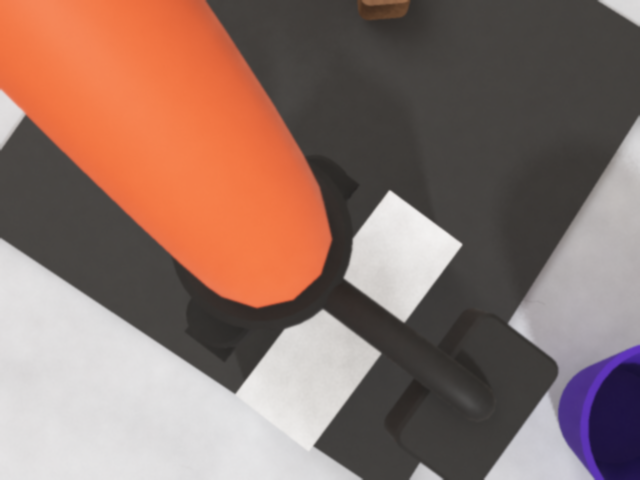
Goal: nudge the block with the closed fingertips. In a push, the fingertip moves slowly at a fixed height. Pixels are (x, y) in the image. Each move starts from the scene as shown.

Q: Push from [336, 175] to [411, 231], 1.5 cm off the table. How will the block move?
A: It slides, and turns clockwise by about 20° (seen from above).

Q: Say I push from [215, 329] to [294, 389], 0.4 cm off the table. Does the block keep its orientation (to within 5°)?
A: No

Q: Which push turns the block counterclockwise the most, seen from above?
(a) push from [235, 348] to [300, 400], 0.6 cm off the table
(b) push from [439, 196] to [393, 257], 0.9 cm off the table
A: (a)

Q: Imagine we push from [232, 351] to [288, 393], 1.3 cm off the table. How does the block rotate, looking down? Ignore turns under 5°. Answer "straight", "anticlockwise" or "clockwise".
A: anticlockwise

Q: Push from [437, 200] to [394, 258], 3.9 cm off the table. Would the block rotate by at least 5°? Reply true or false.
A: false

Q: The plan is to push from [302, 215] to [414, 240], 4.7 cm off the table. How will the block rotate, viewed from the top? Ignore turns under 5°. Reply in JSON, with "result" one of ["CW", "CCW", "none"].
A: {"result": "CW"}

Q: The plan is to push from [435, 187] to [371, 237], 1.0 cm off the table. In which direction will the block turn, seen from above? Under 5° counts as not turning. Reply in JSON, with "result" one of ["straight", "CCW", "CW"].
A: {"result": "CCW"}

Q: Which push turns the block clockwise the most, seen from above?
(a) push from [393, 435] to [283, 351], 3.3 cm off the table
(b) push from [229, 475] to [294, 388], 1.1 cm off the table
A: (a)
